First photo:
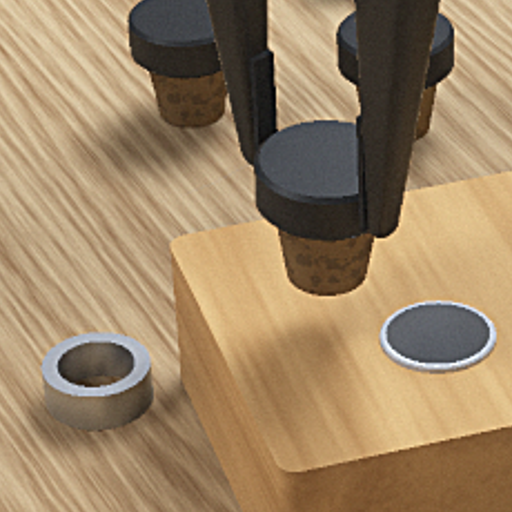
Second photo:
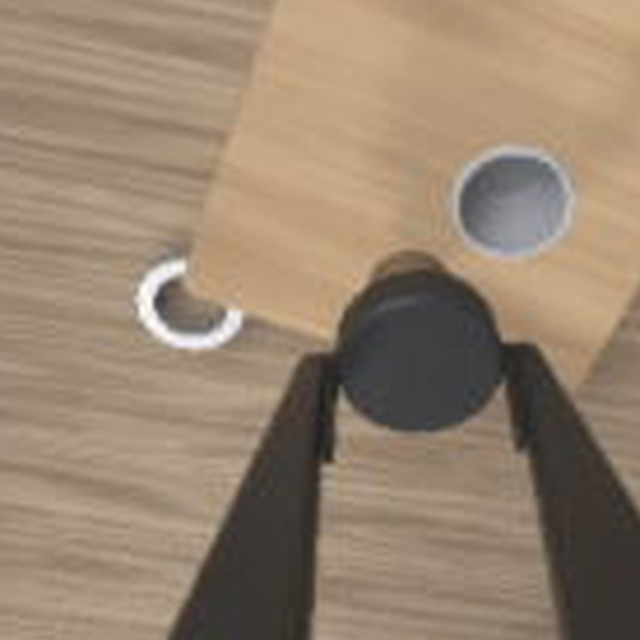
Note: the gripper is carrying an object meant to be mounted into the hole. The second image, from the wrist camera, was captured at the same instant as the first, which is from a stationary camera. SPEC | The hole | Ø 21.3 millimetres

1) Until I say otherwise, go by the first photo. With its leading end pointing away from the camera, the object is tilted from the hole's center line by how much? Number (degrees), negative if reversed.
2
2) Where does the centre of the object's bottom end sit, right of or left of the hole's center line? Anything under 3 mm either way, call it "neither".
left
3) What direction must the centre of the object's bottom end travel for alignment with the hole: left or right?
right
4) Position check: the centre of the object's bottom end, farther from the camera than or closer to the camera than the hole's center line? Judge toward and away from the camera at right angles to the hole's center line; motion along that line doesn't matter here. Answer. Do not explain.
farther
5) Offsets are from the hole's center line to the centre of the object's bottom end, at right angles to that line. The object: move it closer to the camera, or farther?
Closer
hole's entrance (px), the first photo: [437, 333]
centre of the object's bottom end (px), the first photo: [326, 272]
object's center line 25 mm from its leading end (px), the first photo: [327, 168]
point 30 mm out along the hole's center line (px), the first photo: [437, 207]
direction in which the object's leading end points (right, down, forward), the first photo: [-0.02, 0.72, 0.69]
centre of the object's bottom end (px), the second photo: [409, 288]
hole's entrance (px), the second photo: [513, 205]
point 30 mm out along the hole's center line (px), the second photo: [531, 284]
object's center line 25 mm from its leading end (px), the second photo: [420, 362]
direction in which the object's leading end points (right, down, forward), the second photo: [-0.11, -0.54, 0.83]
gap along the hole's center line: 10.3 mm
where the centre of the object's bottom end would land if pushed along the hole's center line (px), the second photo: [408, 262]
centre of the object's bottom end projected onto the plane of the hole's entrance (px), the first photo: [328, 313]
